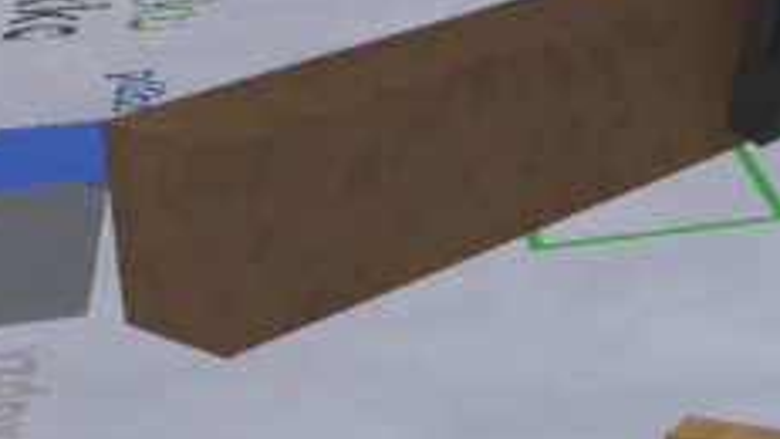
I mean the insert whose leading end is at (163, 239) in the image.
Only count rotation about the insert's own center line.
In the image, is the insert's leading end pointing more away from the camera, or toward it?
Toward

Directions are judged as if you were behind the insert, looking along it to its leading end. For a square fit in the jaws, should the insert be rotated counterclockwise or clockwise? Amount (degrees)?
Counterclockwise, 17°

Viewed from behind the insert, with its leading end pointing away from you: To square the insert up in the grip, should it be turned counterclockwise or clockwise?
Counterclockwise

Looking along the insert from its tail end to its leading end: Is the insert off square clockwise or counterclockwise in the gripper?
Clockwise
